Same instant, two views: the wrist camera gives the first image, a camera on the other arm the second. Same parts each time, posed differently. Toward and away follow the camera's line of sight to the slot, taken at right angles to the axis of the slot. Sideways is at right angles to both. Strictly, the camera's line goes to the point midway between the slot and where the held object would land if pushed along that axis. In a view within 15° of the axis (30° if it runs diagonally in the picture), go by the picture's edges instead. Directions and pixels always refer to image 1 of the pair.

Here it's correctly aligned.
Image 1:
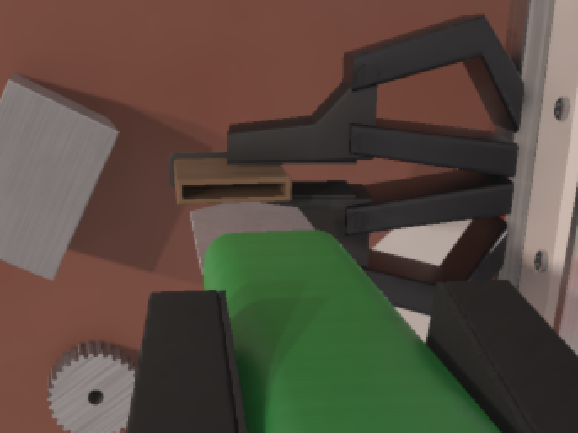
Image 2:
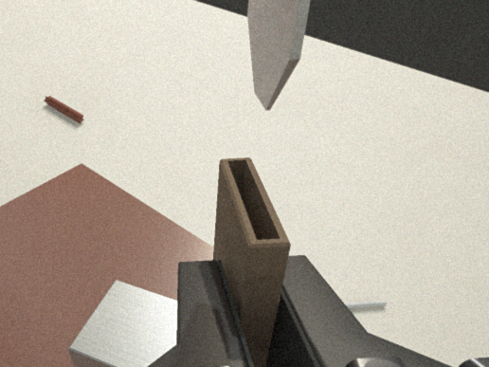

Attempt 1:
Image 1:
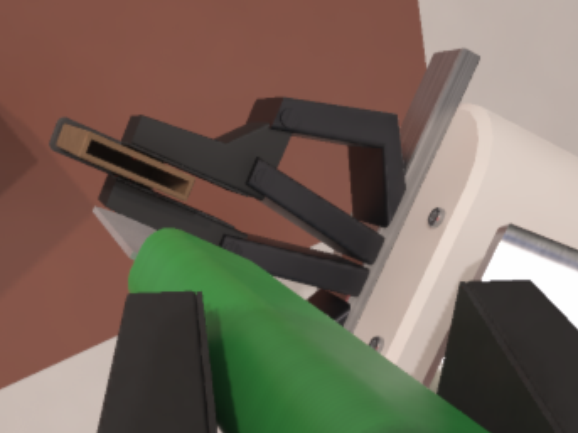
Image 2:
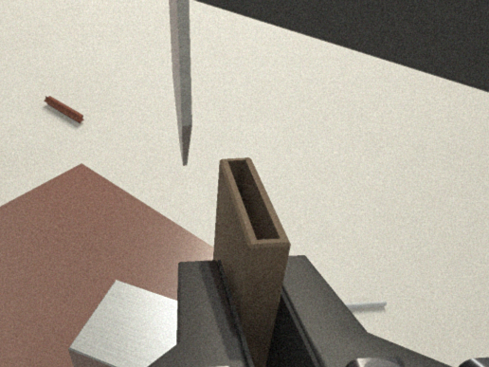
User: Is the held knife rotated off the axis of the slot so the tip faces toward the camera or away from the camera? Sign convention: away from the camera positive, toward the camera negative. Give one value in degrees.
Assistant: 2.6
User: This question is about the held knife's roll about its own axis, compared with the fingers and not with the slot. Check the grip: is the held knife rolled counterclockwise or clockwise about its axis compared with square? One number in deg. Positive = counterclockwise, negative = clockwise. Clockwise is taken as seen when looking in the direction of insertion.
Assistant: -27.4
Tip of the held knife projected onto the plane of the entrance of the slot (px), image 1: (127, 216)

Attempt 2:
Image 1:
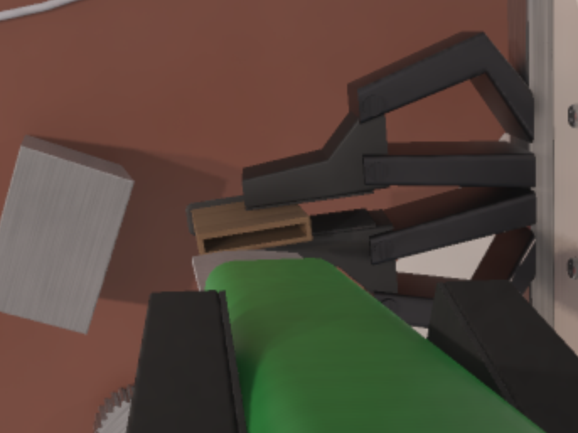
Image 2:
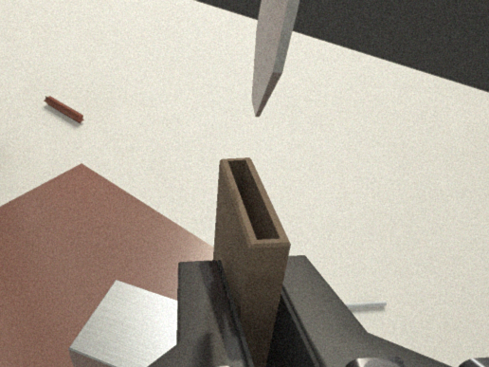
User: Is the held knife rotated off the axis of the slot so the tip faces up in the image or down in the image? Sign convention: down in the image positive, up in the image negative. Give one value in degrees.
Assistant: 5.3
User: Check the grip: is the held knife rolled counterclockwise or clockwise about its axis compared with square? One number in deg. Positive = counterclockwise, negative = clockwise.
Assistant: 0.0
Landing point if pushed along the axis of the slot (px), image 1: (235, 239)

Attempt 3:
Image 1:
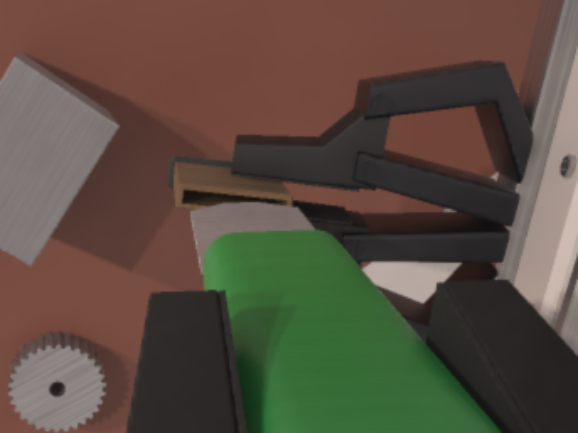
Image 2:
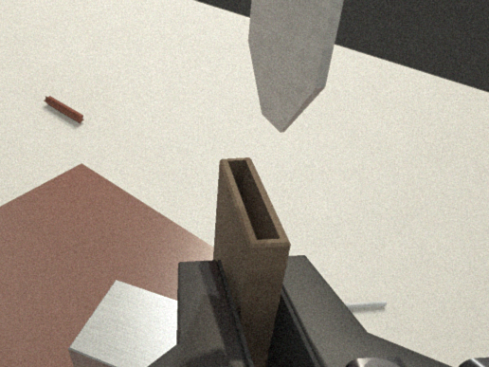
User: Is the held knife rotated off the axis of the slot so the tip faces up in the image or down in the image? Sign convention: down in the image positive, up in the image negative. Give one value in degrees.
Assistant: 0.0
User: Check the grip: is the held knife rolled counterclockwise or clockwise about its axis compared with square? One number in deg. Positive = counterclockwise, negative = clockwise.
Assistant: 0.0
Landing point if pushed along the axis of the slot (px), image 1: (235, 193)

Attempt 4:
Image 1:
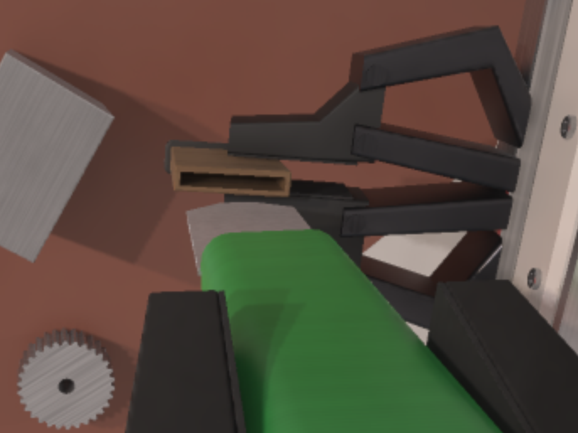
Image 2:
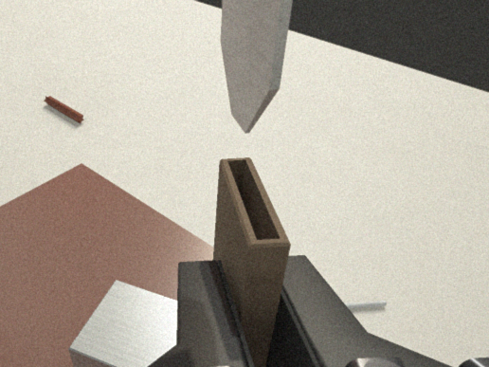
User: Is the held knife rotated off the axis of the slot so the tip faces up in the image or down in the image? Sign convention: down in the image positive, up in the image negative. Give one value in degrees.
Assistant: 0.0
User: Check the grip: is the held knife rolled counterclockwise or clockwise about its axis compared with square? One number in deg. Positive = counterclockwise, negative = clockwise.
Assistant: 0.2
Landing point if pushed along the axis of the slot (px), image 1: (230, 193)

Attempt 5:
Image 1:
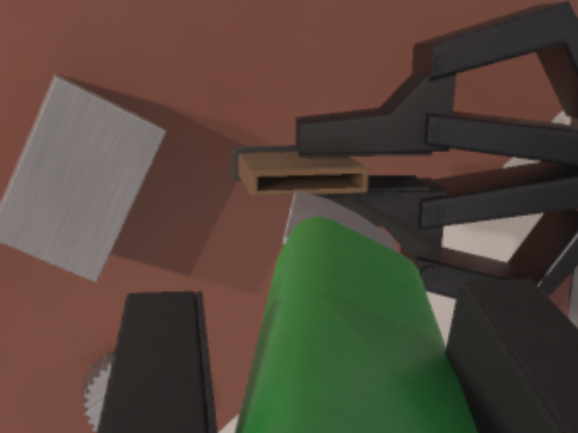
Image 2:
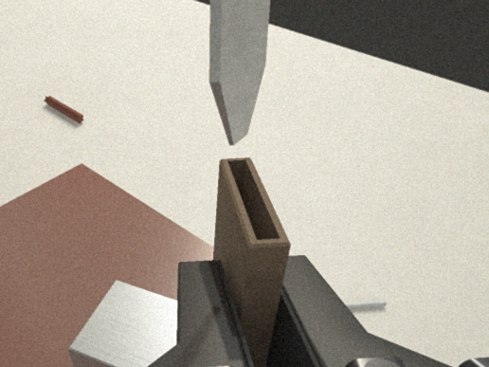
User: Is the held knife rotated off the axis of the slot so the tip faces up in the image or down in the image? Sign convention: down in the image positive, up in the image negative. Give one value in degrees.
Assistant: -0.6
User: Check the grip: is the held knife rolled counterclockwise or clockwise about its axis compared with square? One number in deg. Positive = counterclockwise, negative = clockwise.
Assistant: -26.3
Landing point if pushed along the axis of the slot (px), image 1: (331, 198)
